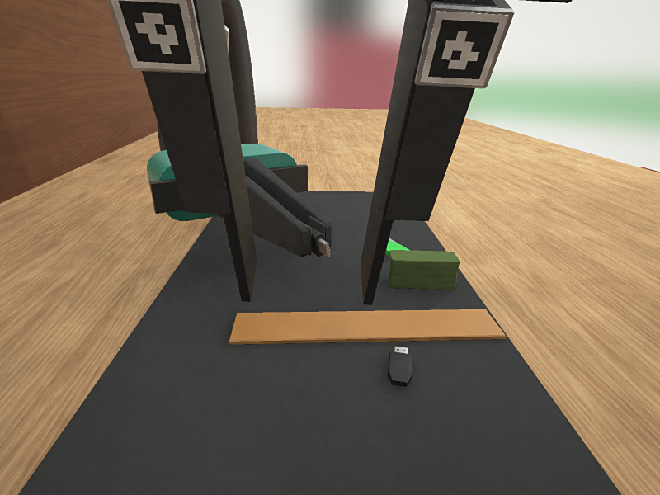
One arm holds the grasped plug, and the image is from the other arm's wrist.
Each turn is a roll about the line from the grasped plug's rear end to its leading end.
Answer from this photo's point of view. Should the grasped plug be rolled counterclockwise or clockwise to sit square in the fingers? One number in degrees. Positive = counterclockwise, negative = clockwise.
-12
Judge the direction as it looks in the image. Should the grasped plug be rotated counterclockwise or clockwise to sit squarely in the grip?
clockwise
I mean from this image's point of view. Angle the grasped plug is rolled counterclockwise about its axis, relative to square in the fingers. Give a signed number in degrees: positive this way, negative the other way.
12
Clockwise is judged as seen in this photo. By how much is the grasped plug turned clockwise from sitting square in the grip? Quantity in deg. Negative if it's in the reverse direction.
-12
